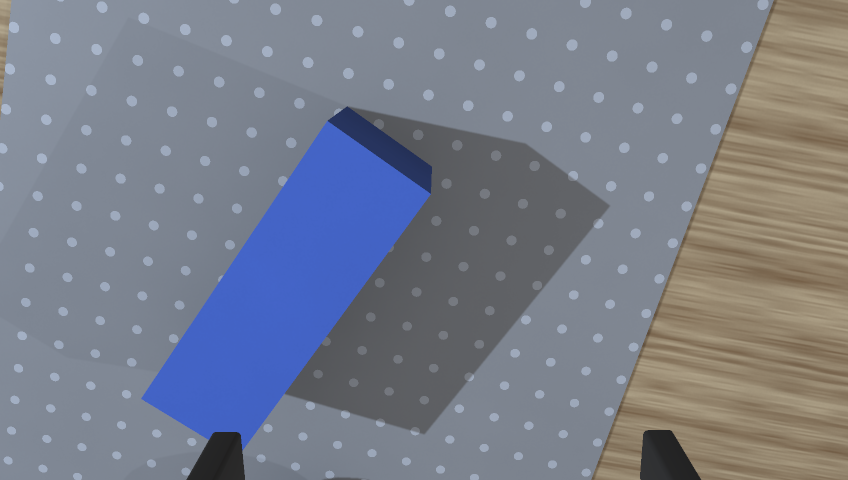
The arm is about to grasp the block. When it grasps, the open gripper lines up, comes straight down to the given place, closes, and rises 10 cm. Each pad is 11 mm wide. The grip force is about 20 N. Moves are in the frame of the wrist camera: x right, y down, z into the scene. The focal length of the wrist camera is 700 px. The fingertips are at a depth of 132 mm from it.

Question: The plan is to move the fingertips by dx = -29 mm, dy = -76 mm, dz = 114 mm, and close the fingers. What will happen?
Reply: It slips out as the fingers close.

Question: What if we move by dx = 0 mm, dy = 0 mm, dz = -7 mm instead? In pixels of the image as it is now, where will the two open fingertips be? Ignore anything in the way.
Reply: (233, 468) and (653, 467)

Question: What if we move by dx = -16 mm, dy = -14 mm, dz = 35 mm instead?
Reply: (212, 353) and (527, 351)

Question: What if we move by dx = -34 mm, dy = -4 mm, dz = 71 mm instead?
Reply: (190, 367) and (448, 365)

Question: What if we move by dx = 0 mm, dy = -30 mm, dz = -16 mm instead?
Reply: (218, 308) and (670, 304)

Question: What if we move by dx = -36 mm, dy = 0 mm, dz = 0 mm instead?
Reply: (52, 456) and (447, 455)

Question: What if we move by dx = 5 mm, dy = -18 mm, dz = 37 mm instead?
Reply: (303, 333) and (614, 331)

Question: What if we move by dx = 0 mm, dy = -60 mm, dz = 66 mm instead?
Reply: (303, 173) and (568, 170)
